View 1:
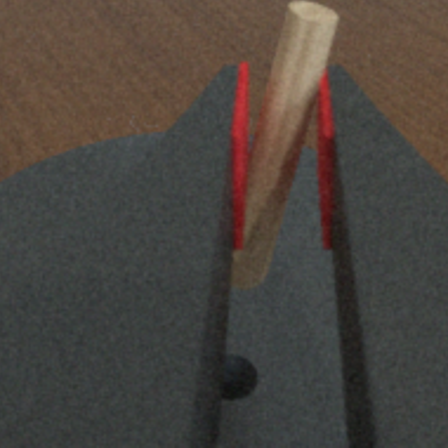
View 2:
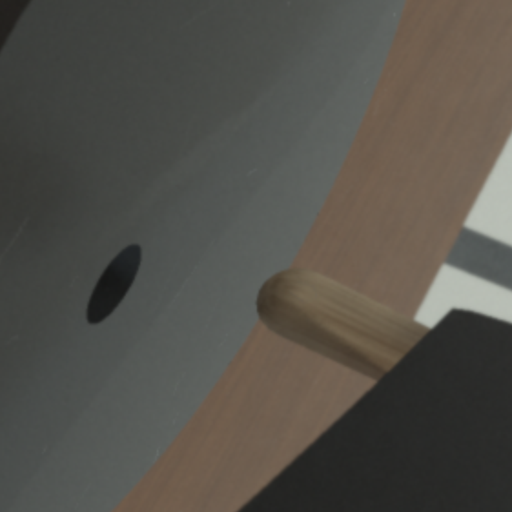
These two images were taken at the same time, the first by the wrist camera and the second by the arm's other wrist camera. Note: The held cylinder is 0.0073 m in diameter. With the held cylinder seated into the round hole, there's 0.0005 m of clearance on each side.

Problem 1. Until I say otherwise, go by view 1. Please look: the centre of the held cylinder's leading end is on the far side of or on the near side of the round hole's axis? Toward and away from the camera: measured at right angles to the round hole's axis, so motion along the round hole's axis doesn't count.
Far side

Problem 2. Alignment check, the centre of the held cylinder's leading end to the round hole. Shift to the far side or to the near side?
Near side

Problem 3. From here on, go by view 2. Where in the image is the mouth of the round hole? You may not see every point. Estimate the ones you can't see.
[114, 283]

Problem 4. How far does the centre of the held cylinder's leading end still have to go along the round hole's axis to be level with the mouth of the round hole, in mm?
10.3 mm

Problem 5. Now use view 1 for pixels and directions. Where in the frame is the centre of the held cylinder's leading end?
[239, 283]

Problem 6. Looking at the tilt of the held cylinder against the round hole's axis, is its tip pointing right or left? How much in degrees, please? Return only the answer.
Left, 8 deg

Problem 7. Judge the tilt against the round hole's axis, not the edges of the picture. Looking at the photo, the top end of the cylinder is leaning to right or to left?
right

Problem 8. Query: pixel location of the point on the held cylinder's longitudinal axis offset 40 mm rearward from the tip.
[305, 43]

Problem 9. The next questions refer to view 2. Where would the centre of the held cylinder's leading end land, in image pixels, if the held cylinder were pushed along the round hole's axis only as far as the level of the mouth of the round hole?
[157, 246]

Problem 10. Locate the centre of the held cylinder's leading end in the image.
[262, 286]

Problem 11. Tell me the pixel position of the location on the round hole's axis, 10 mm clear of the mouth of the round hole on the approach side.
[224, 324]

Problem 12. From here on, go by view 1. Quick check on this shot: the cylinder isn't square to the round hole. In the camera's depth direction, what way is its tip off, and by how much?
Toward the camera, 2°

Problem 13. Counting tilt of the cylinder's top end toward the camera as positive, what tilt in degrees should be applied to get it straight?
2°

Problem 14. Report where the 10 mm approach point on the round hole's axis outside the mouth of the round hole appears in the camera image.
[236, 318]

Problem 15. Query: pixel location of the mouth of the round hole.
[230, 376]

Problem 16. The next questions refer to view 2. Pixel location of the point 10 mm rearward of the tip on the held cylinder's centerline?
[357, 332]

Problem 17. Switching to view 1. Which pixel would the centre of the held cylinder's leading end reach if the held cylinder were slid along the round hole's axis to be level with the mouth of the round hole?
[233, 339]
